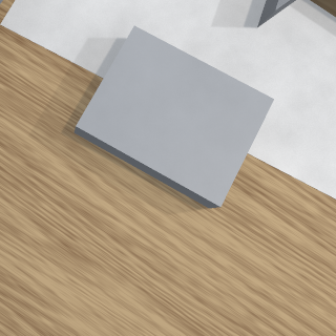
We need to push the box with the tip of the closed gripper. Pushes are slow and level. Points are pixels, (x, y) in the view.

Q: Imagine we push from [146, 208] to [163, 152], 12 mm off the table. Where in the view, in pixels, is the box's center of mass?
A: [171, 116]

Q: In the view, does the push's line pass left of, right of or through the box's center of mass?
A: Through it

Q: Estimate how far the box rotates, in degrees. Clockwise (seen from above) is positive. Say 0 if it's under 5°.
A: 0
